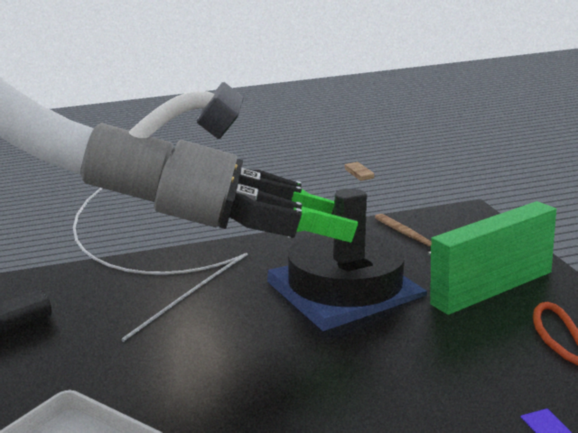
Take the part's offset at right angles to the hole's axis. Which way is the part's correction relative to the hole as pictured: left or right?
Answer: Right

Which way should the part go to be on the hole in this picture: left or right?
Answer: right

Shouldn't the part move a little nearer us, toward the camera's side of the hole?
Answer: No

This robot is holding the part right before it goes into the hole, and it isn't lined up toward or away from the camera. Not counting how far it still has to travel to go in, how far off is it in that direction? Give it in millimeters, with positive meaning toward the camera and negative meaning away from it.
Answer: +4.1 mm

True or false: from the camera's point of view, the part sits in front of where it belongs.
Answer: True
